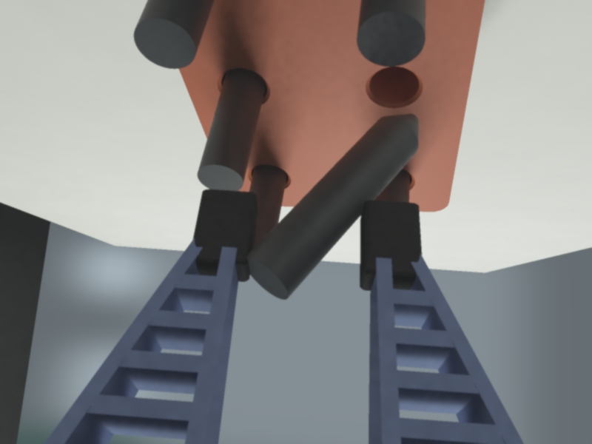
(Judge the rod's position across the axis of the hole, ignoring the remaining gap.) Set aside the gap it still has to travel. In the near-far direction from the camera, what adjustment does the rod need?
Move it farther from the camera.
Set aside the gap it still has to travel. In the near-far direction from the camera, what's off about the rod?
It's too near the camera.
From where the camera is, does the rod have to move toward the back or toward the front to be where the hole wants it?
back
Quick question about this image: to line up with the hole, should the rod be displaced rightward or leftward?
It should be displaced leftward.
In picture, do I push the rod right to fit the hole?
No
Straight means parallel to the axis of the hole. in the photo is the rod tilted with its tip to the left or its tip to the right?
right
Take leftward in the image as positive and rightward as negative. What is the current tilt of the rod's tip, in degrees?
-30.9°
